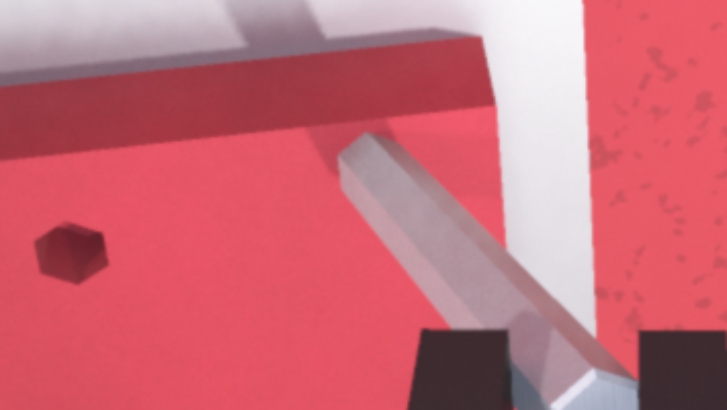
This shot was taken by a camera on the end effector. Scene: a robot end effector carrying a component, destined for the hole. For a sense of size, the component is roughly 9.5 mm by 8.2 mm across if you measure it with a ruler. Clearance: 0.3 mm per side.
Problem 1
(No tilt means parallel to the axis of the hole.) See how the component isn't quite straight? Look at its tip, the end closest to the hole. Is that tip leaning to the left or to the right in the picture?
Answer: Left

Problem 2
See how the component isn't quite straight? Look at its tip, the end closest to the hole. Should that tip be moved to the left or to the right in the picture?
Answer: Right

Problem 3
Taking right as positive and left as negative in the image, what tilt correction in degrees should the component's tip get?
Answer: 10°

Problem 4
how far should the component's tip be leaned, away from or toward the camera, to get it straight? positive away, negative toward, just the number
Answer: -17°

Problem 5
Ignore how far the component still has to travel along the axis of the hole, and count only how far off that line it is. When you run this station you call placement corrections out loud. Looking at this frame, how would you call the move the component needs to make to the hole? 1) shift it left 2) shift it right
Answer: 1

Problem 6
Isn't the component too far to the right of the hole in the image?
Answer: Yes

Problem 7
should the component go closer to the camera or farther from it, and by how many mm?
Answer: farther from the camera, 16.8 mm
